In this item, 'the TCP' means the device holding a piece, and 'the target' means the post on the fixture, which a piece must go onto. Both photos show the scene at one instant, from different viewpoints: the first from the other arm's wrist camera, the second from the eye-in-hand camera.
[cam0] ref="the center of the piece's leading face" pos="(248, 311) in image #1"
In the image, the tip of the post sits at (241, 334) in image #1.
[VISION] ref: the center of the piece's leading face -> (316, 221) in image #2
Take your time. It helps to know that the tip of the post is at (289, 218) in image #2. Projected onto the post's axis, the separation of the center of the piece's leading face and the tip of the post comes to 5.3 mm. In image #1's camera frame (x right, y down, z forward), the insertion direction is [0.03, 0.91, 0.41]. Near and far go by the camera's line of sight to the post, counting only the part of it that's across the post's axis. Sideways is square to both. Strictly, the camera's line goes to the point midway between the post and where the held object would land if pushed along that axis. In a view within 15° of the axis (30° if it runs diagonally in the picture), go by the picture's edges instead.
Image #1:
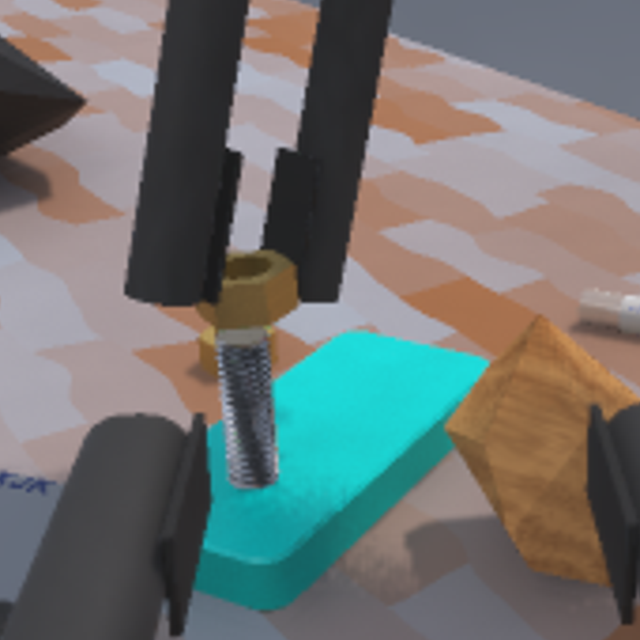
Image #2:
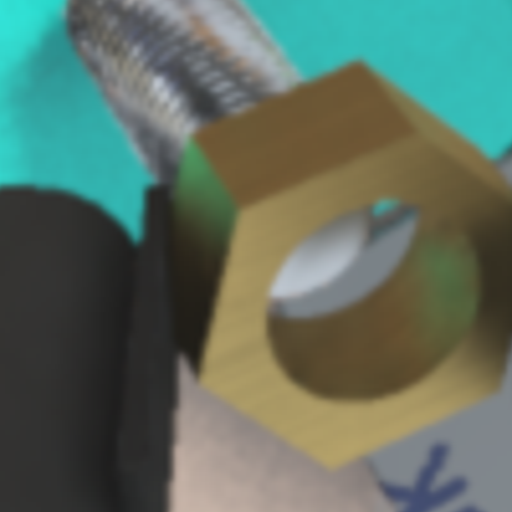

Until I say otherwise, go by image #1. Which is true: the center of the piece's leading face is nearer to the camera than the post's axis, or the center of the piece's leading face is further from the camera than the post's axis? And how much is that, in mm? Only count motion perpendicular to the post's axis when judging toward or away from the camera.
1.8 mm nearer
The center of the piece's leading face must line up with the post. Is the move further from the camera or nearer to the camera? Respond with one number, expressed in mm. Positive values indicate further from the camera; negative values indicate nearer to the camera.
1.8
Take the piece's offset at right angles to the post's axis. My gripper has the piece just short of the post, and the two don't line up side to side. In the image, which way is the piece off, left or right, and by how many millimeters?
Right, 1.5 mm
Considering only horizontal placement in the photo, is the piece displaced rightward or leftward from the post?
It's displaced rightward.
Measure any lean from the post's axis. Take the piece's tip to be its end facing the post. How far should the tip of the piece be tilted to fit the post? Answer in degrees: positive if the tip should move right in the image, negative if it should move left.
-2.6°
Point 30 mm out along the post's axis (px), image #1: (228, 177)
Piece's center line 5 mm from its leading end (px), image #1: (245, 285)
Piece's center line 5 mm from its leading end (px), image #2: (349, 269)
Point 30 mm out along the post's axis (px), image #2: (492, 510)
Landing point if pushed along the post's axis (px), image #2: (285, 178)
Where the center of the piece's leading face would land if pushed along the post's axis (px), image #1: (250, 338)
